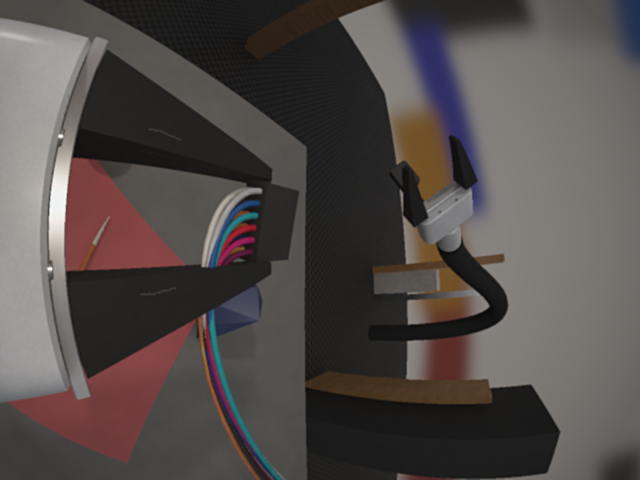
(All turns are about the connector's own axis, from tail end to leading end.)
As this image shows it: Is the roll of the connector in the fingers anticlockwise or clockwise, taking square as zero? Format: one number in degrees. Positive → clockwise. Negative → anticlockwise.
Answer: 11
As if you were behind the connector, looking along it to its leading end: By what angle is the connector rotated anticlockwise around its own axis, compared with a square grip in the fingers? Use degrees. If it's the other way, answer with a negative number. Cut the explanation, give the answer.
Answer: -11
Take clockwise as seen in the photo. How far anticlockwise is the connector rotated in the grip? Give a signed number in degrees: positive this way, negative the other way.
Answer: -11
